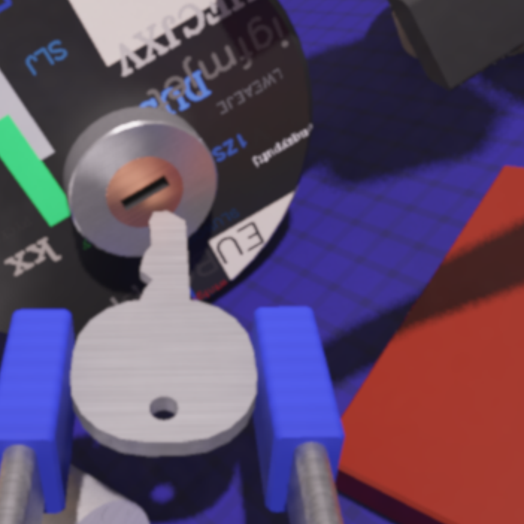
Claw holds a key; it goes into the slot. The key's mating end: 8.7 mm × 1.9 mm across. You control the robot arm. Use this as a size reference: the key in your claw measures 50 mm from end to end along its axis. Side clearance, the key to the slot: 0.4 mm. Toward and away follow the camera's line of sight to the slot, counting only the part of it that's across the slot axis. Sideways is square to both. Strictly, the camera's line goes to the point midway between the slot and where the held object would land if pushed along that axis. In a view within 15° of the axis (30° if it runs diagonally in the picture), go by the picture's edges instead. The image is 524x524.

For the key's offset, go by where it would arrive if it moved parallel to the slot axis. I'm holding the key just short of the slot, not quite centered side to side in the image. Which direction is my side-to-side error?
Rightward.
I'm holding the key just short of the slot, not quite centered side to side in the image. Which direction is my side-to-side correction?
Leftward.
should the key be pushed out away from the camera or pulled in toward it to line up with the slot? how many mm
pulled in toward the camera, 4.7 mm
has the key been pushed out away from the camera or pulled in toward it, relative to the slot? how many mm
pushed out away from the camera, 4.7 mm
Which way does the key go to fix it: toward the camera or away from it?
Toward the camera, 4.7 mm.
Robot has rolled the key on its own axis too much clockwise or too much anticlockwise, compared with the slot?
clockwise
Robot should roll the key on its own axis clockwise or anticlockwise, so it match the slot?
anticlockwise
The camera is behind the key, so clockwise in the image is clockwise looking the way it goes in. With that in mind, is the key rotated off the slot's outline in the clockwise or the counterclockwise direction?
It's rotated off in the clockwise direction.
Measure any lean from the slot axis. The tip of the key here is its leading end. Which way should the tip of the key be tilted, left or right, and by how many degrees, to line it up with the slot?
Left, 16 degrees
